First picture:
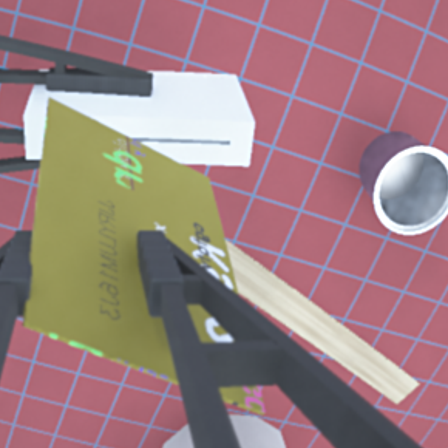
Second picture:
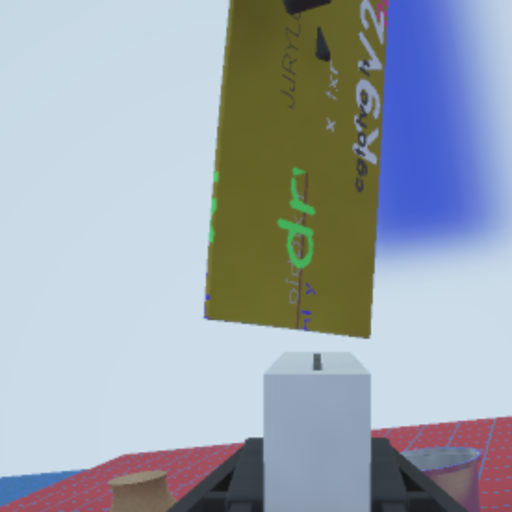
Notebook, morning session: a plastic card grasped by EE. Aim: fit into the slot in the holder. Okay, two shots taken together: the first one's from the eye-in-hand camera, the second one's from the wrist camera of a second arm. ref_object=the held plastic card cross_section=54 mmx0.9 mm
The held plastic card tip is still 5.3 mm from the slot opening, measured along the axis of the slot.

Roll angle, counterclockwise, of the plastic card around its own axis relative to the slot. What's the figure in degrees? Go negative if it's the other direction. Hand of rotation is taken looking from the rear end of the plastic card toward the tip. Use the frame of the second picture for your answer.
-30
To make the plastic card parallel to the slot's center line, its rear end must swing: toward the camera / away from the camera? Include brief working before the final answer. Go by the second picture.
Tip at (300, 330)
50 mm back along its center line: (318, 60)
If it were straight, that would be at (300, 54)
The difference has a component of 4.8 px away from the camera
At about 1.73 px/mm, that's 4.8 / 1.73 = 2.8 mm
Its rear end leans asin(2.8 / 50) = 3° that way, so its tip points toward the camera
Answer: Toward
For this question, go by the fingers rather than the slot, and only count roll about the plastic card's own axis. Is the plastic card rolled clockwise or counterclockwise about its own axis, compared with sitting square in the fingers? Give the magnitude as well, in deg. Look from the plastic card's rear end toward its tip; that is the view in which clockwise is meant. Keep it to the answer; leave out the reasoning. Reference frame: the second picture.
30° clockwise
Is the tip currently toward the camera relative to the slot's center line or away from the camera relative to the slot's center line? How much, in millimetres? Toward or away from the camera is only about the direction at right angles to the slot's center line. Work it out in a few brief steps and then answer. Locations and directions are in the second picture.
The second picture: tip at (300, 330), slot at (317, 360)
The first picture: tip at (131, 139), slot at (139, 140)
Let g be the gap along the axis, d the offset away from the second picture's camera, and s the offset to the right in the second picture
s ≈ -2.9 mm
In the second picture it looks 5.2 mm out along the axis: 1.0 g + 0.06 d = 5.2
In the first picture it looks -2.0 mm across the axis (right is positive): 1.0 d - 0.05 s = -2.0
Solving: g = 5.3 mm, d = -2.1 mm
Answer: 2.1 mm toward
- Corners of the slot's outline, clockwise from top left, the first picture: (50, 135), (227, 141), (226, 145), (50, 140)
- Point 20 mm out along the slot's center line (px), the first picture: (139, 173)
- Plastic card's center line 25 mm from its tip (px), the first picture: (137, 188)
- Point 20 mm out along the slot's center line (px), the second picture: (317, 247)
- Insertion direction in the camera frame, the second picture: [0.00, 0.99, 0.16]
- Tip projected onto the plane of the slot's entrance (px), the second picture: (300, 360)
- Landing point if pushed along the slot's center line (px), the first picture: (131, 130)
